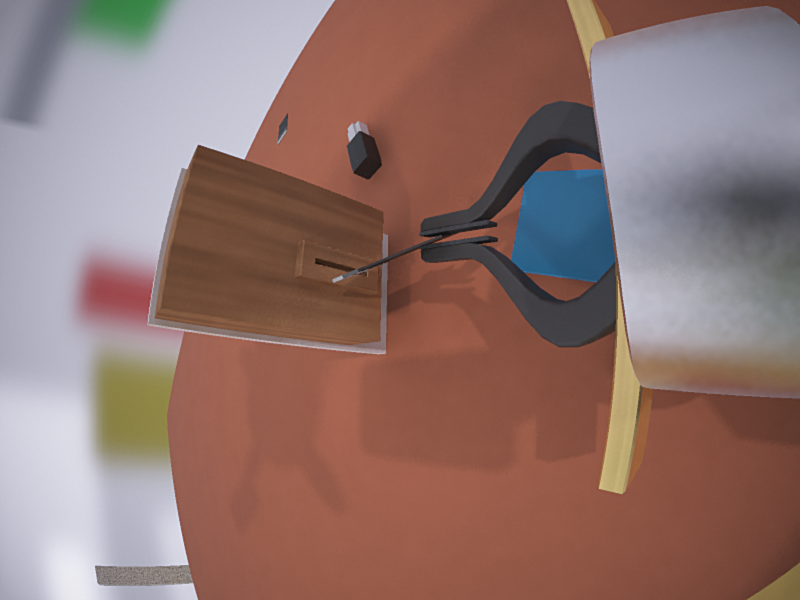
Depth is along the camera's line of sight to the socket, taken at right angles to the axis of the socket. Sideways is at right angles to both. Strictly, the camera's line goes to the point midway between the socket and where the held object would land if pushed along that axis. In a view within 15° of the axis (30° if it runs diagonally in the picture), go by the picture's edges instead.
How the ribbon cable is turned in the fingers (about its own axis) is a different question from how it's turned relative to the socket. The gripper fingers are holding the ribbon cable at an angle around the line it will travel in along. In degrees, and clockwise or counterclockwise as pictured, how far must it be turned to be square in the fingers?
15 degrees, clockwise

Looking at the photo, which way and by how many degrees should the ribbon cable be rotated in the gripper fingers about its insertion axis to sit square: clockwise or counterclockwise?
clockwise, 15°

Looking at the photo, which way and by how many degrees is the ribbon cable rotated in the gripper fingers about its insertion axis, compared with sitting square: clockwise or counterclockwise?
counterclockwise, 15°

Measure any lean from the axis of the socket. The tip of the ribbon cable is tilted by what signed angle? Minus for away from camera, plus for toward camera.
+18°

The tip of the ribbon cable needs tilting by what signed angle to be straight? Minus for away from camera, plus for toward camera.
-18°

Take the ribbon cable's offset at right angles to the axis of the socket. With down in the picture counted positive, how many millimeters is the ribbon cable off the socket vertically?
3 mm

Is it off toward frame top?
No

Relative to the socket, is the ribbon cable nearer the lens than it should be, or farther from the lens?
Nearer

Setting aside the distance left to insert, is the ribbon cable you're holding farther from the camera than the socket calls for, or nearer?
Nearer

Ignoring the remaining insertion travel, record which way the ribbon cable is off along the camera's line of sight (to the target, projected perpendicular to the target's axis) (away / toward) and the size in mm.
Toward, 2 mm

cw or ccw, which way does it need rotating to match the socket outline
cw

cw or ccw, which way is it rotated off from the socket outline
ccw
